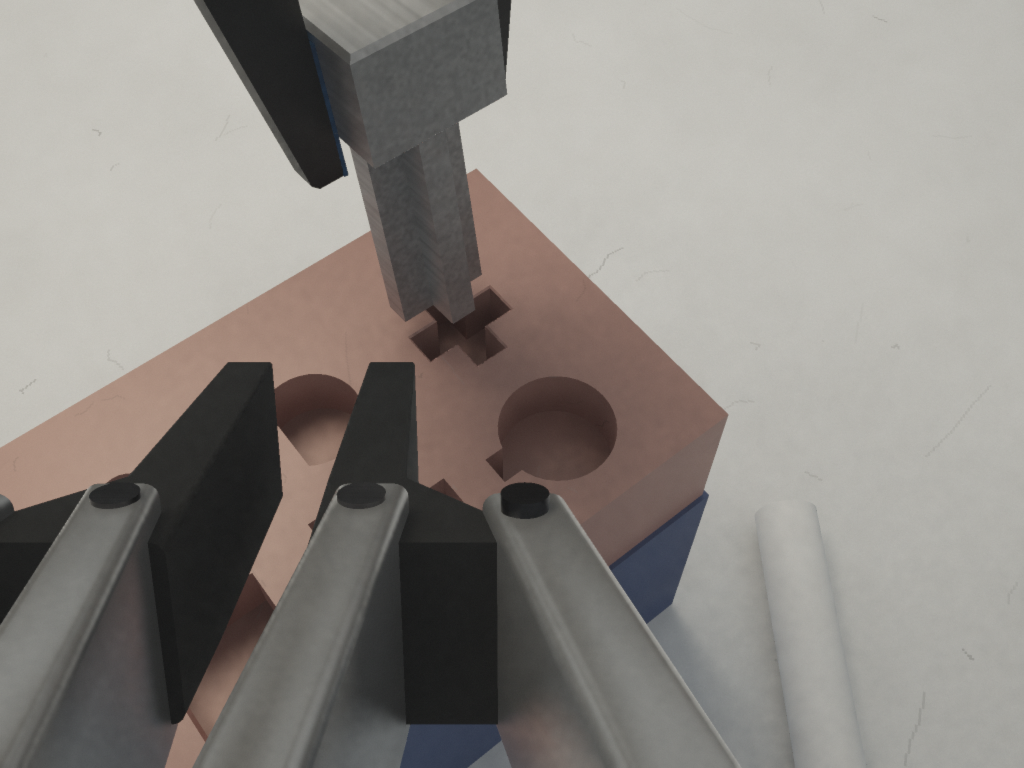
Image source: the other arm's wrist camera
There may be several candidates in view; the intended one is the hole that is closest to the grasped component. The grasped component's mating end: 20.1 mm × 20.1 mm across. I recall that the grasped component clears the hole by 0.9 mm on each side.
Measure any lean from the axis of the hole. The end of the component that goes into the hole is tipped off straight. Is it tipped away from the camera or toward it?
toward
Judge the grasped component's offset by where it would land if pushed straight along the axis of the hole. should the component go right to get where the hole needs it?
yes
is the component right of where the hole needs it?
no
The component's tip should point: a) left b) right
a
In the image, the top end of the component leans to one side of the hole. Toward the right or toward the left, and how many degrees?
Toward the left, 4°
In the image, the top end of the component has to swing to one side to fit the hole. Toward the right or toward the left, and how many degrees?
Toward the right, 4°
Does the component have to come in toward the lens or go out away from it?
in
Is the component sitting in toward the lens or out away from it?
out
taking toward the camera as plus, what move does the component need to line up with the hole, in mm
+3.1 mm
